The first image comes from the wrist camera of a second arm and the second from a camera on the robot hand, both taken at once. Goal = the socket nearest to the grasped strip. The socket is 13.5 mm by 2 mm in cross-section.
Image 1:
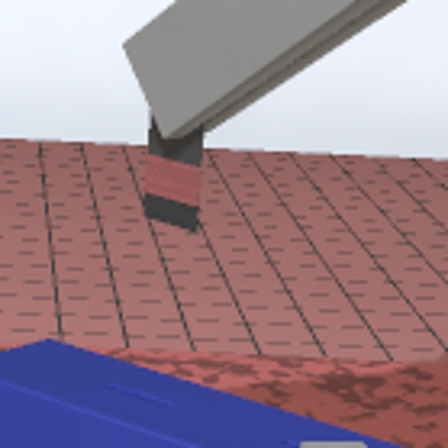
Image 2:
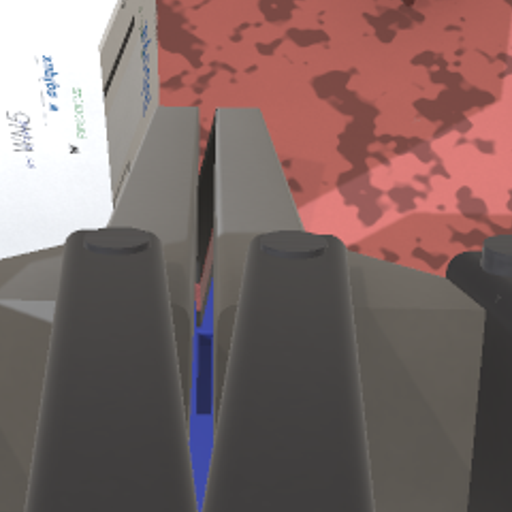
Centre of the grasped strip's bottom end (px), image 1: (169, 223)
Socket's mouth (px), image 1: (137, 394)
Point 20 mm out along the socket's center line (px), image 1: (147, 277)
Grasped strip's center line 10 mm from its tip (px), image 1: (174, 160)
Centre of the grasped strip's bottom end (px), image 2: (208, 287)
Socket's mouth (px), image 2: (205, 372)
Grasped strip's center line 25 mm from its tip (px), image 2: (207, 166)
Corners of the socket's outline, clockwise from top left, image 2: (199, 332), (212, 333), (211, 413), (198, 412)
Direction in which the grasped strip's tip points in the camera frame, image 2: [0.01, 0.60, 0.80]
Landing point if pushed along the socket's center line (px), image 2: (205, 393)
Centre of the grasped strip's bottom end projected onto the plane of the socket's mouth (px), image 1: (154, 400)

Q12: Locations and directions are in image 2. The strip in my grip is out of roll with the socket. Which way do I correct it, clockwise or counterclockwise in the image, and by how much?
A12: Counterclockwise, by 10°.

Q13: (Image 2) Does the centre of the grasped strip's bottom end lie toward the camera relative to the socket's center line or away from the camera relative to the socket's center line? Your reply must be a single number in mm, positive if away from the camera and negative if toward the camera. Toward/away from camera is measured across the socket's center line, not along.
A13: -3.5

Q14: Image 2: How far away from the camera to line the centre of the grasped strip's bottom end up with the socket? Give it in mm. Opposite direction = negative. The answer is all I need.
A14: 3.5

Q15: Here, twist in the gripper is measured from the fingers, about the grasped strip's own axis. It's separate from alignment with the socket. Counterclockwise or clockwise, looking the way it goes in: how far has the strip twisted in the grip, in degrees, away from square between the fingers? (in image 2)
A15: clockwise, 10 degrees

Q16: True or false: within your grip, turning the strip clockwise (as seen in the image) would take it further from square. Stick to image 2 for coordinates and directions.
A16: True

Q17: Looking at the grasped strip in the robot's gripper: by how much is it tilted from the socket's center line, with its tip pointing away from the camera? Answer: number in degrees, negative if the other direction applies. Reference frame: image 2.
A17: 0
